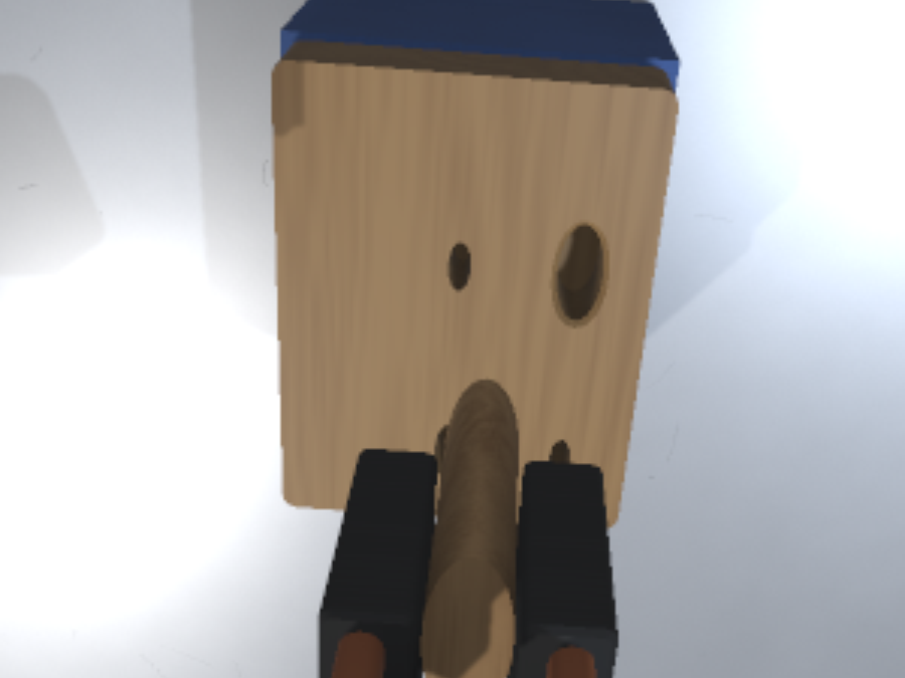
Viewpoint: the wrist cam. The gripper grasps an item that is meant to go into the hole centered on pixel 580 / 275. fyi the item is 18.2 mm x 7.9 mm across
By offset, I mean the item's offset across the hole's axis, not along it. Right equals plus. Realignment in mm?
13.5 mm
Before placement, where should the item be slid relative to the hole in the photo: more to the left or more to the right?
It should be slid more to the right.
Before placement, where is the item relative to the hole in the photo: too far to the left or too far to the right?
It's too far to the left.
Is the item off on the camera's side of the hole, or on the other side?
the camera's side
